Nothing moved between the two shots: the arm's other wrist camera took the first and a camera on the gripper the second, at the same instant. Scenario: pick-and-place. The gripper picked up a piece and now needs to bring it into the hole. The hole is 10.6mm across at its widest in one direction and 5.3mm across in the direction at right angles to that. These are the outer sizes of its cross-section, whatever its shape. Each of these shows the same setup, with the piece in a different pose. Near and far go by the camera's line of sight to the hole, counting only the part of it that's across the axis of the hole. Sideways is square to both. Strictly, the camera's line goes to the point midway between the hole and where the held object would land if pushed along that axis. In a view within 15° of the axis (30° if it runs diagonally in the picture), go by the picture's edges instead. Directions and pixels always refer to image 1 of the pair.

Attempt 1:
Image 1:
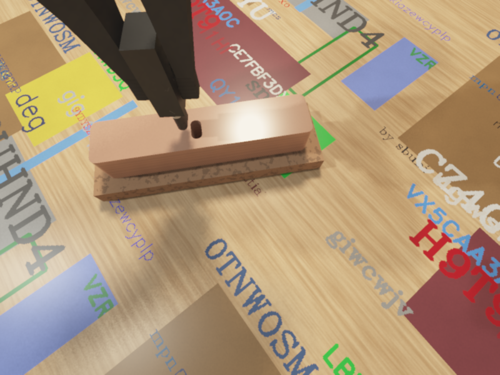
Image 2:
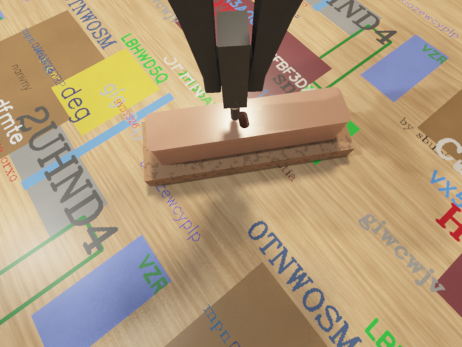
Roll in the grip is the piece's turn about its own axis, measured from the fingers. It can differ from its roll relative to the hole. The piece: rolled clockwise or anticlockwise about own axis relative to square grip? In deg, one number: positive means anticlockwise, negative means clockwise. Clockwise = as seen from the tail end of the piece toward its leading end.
0
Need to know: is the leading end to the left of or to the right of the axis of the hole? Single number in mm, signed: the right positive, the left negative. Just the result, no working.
-4.4
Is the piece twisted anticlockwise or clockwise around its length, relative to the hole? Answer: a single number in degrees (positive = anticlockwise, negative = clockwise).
-7

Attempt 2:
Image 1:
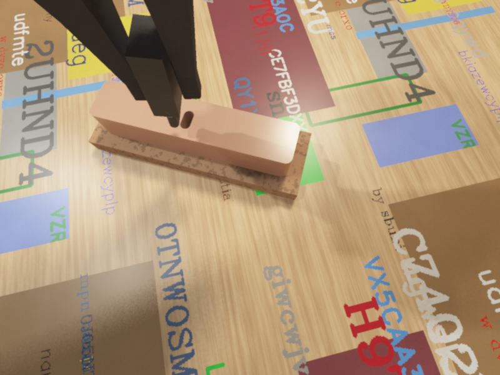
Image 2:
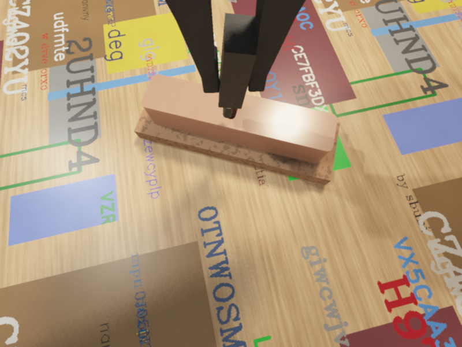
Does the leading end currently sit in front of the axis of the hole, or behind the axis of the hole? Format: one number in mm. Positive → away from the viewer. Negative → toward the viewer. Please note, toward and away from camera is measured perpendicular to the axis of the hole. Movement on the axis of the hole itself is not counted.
-4.4
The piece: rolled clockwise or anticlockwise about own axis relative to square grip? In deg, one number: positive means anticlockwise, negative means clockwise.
-3
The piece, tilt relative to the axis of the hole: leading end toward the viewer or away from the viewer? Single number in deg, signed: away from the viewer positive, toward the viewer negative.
5
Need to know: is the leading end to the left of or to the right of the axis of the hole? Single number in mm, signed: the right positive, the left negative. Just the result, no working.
-4.9
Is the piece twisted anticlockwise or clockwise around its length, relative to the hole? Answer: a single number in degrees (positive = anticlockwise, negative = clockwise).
14

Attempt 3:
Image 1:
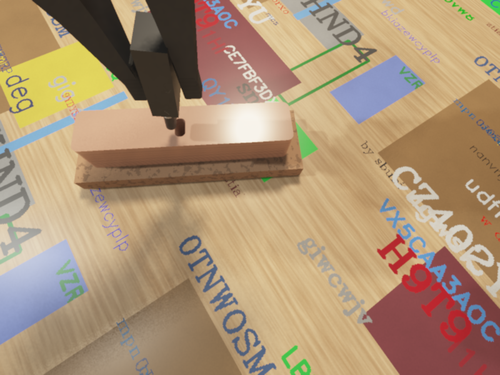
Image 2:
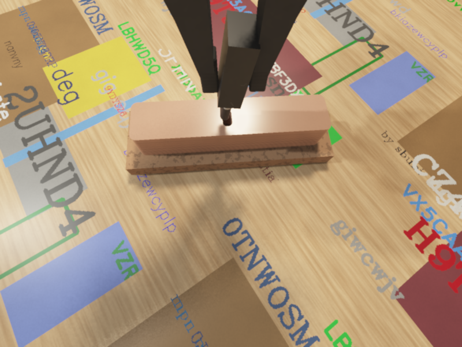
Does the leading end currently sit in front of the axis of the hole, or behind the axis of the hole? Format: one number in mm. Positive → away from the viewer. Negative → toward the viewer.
-1.8
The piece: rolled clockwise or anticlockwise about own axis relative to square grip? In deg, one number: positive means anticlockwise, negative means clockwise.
0
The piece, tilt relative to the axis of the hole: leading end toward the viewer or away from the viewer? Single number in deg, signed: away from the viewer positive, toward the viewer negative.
3
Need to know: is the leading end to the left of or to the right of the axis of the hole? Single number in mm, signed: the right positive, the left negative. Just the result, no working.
-2.6
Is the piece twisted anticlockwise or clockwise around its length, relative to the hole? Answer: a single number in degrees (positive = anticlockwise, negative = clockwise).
-3

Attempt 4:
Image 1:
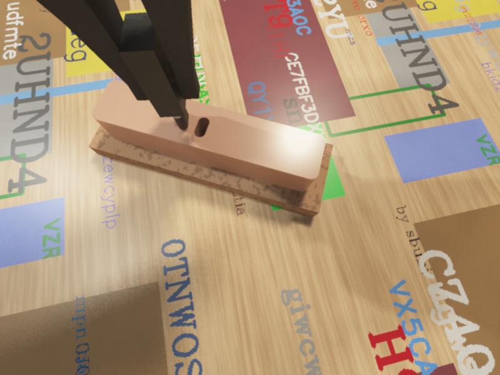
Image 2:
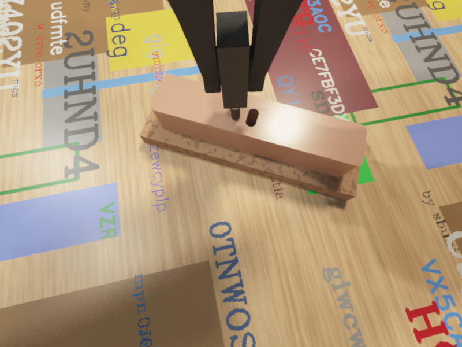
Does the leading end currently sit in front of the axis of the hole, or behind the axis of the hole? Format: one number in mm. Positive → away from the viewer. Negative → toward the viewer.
5.6
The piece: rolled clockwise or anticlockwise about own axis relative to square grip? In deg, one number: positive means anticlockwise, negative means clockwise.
0
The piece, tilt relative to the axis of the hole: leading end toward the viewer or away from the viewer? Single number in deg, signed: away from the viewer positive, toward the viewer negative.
-2
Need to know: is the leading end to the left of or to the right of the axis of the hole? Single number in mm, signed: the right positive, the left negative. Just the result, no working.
-6.9
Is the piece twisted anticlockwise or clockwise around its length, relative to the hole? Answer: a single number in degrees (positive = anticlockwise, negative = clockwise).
18
